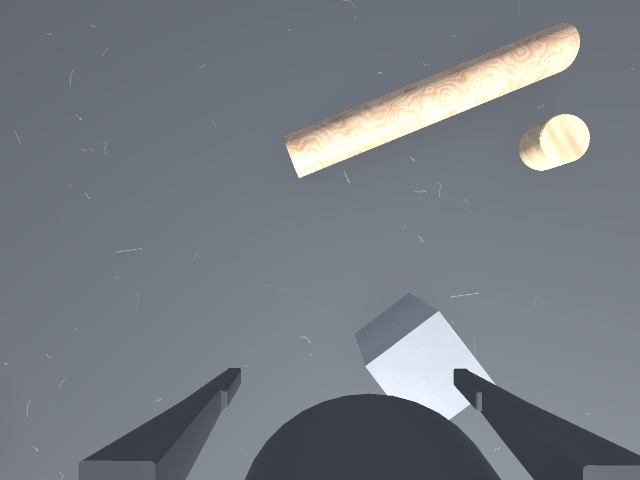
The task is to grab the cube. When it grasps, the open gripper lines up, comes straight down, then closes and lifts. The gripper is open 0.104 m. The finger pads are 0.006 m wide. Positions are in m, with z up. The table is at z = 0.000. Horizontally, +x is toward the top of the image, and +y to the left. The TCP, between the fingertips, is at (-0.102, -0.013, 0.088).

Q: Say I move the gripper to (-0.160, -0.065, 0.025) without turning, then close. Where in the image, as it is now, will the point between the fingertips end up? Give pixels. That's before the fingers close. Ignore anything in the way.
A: (411, 412)

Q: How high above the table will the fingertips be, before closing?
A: 0.025 m

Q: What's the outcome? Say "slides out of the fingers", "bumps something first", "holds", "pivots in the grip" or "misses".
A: slides out of the fingers
